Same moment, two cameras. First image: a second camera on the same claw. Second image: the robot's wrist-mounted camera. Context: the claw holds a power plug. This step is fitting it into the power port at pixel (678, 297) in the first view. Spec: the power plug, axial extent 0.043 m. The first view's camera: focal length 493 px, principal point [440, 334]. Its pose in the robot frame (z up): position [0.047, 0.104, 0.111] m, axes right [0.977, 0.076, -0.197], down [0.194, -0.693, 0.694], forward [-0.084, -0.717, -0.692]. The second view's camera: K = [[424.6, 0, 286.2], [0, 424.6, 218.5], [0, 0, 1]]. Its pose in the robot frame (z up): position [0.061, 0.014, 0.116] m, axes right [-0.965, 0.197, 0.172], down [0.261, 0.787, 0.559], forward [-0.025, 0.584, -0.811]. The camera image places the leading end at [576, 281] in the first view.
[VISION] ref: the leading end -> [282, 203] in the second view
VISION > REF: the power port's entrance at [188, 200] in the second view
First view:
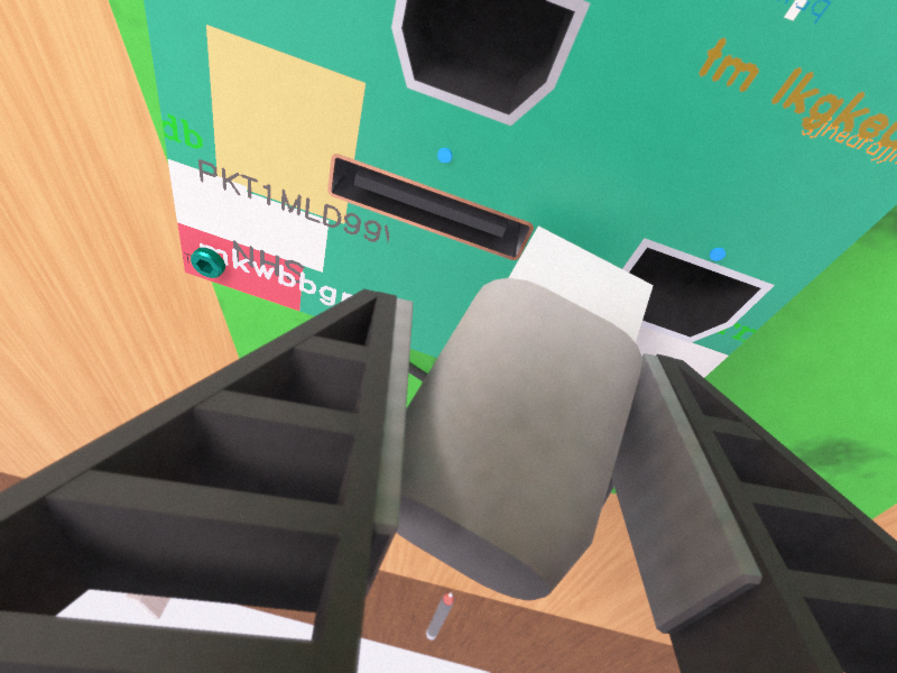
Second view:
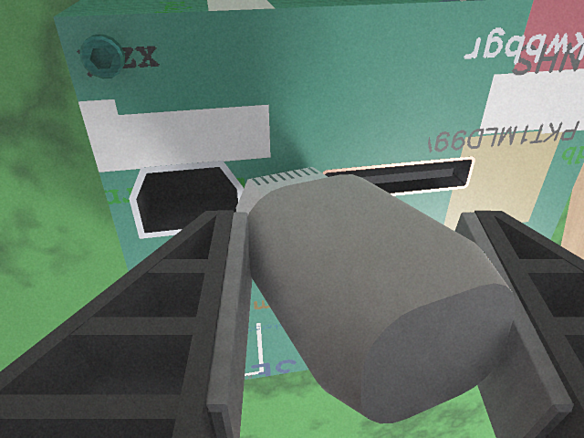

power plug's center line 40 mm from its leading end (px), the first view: [467, 524]
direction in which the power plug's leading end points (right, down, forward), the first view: [0.44, -0.69, 0.57]
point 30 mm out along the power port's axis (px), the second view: [184, 319]
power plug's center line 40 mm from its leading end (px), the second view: [424, 338]
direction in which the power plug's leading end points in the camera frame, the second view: [-0.38, -0.39, 0.84]
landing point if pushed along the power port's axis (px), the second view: [278, 190]
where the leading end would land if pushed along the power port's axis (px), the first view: [576, 262]

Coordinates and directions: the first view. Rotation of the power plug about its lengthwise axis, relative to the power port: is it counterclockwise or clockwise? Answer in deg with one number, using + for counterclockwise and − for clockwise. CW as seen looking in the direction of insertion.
0.0

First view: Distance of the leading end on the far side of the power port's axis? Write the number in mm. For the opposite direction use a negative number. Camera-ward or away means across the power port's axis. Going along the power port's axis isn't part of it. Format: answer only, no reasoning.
-9.6

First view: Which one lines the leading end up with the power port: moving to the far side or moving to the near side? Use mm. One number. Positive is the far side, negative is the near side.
9.6

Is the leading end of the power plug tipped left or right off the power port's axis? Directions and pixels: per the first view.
right

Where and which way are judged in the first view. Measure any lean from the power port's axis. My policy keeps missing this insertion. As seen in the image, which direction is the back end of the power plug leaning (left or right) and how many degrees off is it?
Left, 15.7 degrees

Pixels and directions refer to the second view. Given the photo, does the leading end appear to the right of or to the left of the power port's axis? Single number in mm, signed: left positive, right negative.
-17.2

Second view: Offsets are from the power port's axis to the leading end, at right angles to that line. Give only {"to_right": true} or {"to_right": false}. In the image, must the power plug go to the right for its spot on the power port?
{"to_right": false}
